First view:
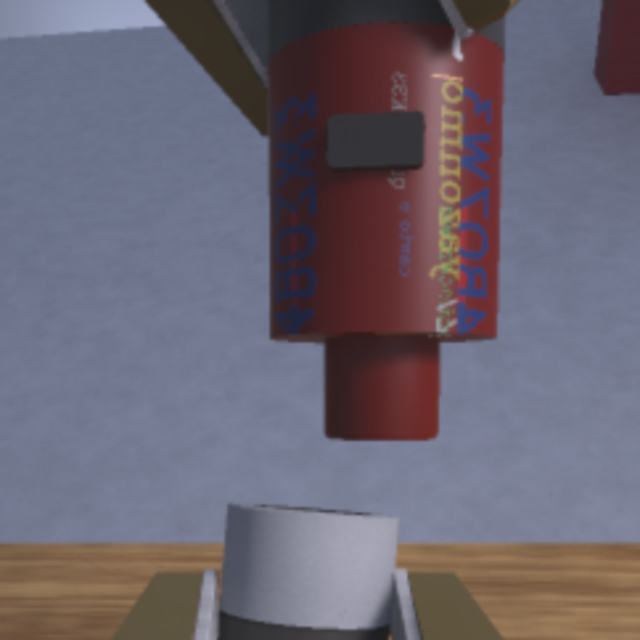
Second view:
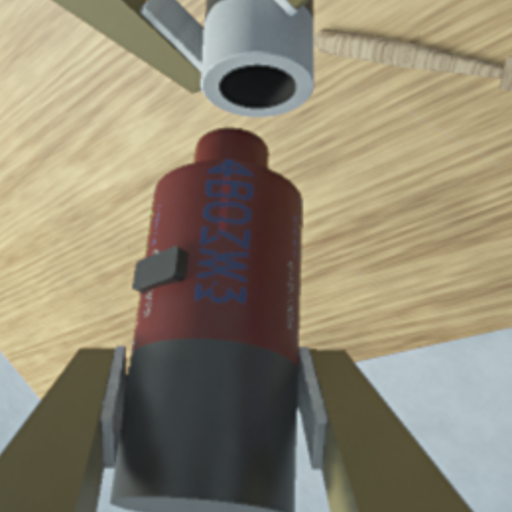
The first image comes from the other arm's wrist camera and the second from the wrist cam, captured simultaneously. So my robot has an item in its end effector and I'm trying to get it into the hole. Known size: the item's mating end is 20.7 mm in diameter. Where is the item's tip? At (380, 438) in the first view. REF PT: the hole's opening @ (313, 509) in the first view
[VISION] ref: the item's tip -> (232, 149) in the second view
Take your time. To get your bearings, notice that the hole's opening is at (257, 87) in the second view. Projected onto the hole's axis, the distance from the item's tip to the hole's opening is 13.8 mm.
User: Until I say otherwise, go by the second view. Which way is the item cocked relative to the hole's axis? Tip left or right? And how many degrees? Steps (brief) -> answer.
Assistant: Tip at (232, 149)
50 mm back along its center line: (218, 315)
If it were straight, that would be at (225, 323)
The difference has a component of 6.4 px left
At about 3.97 px/mm, that's 6.4 / 3.97 = 1.6 mm
Its rear end leans asin(1.6 / 50) = 2° that way, so its tip points right
Answer: Right, 2°
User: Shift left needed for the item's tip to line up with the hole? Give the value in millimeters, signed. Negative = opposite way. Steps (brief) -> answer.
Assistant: Tip at (232, 149), hole at (257, 87)
Gap along the axis ≈ 13.8 mm
Pushed straight in, it lands at (234, 106)
Its miss has a component of 22.5 px left
Scale that way ≈ 3.6 px/mm
Offset = 22.5 / 3.6 = 6.2 mm
Answer: -6.2
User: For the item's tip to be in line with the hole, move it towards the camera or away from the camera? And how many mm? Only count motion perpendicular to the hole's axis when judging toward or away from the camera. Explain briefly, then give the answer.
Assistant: The second view: tip at (232, 149), hole at (257, 87)
The first view: tip at (380, 438), hole at (313, 509)
Let g be the gap along the axis, d the offset away from the second view's camera, and s the offset to the right in the second view
s ≈ -6.3 mm
In the second view it looks 16.6 mm out along the axis: 0.83 g + 0.55 d + 0.01 s = 16.6
In the first view it looks 11.1 mm across the axis (right is positive): 0.76 d - 0.65 s = 11.1
Solving: g = 14.0 mm, d = 9.2 mm
Answer: Towards, 9.2 mm
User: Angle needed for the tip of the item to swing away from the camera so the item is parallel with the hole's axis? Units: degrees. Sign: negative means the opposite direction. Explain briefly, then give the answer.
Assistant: Tip at (232, 149)
50 mm back along its center line: (218, 315)
If it were straight, that would be at (225, 323)
The difference has a component of 6.4 px towards the camera
At about 1.0 px/mm, that's 6.4 / 1.0 = 6.4 mm
Its rear end leans asin(6.4 / 50) = 7° that way, so its tip points away from the camera
Answer: -7
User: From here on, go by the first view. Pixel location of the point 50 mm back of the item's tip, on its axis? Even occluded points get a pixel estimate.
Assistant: (384, 150)
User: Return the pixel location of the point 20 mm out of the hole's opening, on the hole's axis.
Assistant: (322, 398)
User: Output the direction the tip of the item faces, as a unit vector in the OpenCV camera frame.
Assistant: [0.00, 0.99, 0.11]
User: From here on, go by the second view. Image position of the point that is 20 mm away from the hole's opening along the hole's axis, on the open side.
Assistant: (255, 153)
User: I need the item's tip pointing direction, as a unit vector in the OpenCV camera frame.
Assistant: [0.09, -0.90, 0.43]
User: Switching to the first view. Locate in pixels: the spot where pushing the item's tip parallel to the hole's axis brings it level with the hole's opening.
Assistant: (374, 514)
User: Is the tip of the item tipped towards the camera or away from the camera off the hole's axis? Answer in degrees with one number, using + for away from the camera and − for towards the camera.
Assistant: 6
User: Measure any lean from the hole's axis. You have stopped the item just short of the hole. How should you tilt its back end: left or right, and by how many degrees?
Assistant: Right, 4°
